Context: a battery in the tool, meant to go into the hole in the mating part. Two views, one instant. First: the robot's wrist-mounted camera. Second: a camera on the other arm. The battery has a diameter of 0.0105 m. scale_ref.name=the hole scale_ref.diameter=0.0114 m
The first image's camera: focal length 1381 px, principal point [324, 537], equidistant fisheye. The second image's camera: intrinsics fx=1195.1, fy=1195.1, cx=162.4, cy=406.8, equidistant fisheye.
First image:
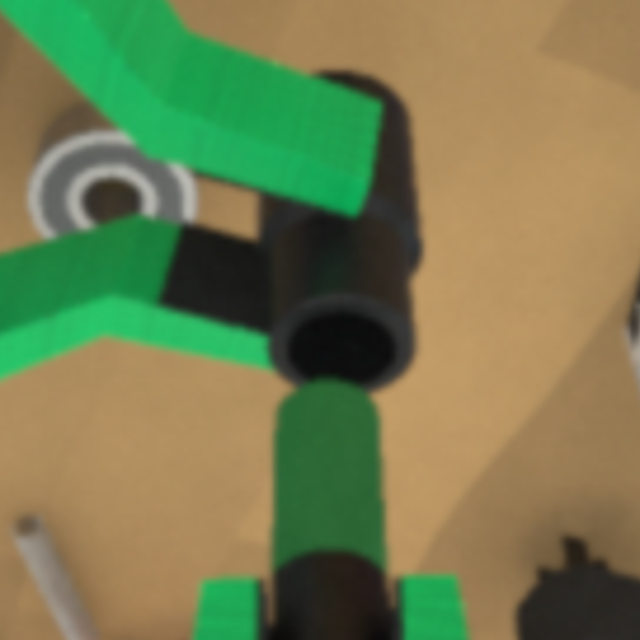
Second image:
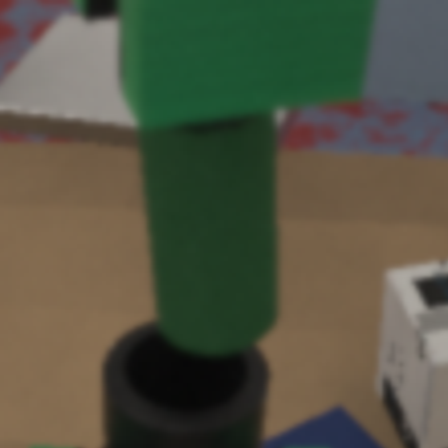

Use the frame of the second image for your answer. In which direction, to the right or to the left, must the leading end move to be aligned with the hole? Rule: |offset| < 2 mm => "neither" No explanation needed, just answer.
Left

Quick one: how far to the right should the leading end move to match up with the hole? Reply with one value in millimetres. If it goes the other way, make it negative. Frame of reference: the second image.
-2

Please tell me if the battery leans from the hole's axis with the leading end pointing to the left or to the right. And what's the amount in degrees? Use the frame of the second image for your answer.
5 degrees right

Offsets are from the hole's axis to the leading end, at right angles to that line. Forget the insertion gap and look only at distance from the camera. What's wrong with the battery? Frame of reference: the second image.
Too close to the camera.

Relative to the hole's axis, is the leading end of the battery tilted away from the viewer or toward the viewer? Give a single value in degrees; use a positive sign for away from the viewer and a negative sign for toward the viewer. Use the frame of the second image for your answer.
2
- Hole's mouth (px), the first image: [341, 351]
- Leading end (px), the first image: [327, 417]
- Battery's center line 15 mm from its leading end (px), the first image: [328, 528]
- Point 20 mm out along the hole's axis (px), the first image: [345, 506]
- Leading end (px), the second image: [217, 314]
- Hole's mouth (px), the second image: [186, 368]
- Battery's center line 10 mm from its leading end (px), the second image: [212, 222]
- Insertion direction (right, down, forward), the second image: [-0.02, 0.71, 0.70]
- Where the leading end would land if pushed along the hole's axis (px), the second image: [213, 375]
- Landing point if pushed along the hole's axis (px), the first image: [326, 365]

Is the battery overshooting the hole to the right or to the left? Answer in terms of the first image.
left

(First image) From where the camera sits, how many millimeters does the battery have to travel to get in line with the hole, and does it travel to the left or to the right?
2 mm, to the right
